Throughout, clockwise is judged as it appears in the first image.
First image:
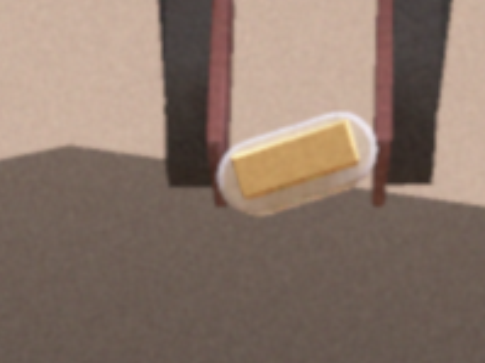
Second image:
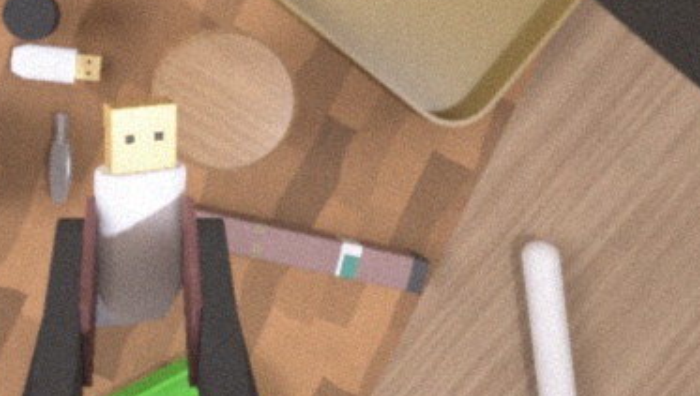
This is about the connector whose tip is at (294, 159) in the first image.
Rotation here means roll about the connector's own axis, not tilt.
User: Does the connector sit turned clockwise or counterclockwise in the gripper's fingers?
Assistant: Counterclockwise

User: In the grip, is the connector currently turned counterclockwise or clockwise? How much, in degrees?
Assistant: 17.8° counterclockwise
